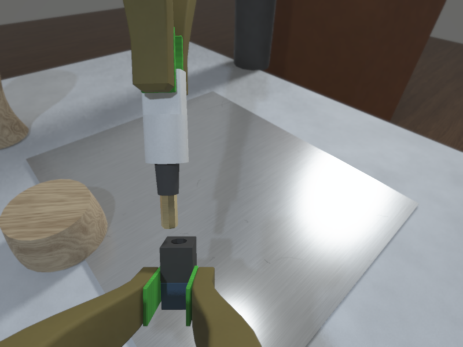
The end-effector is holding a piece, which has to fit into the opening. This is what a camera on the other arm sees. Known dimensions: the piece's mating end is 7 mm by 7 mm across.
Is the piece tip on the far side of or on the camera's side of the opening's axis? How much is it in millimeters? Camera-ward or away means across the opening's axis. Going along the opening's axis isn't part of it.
0.9 mm to the far side
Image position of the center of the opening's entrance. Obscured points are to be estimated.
(178, 241)
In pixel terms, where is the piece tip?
(169, 226)
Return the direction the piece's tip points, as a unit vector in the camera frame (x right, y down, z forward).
[0.01, 0.99, 0.13]
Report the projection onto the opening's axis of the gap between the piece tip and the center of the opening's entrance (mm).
6.9
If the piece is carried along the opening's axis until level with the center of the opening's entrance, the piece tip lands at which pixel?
(170, 241)
